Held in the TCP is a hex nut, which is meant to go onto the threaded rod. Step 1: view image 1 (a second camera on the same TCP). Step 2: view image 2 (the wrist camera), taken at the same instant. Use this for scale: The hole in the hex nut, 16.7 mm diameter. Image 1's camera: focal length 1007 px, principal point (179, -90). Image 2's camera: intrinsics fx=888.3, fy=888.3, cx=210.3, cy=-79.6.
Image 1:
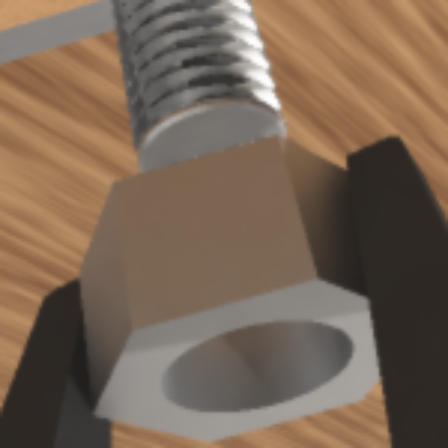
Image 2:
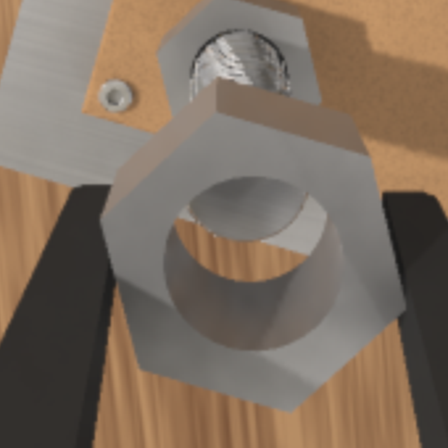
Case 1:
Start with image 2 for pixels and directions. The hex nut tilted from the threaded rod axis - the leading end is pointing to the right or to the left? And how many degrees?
0.0°
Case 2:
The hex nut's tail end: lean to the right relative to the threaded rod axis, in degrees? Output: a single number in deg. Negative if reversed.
0.0
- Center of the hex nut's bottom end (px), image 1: (226, 226)
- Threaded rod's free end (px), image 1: (213, 153)
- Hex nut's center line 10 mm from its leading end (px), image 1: (249, 328)
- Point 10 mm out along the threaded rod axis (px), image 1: (233, 243)
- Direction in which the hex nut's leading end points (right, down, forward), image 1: [-0.16, -0.66, 0.73]
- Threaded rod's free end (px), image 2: (244, 180)
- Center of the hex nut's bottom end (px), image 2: (249, 206)
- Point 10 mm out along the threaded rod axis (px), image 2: (246, 214)
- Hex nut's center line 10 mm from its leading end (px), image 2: (252, 247)
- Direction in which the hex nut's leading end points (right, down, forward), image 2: [0.02, -0.07, 1.00]
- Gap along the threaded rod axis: 8 mm
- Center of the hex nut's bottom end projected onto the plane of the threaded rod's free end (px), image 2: (248, 179)
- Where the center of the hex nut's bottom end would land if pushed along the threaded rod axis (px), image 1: (211, 155)
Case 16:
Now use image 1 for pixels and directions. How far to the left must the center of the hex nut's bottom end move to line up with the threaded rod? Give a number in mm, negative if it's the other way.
0
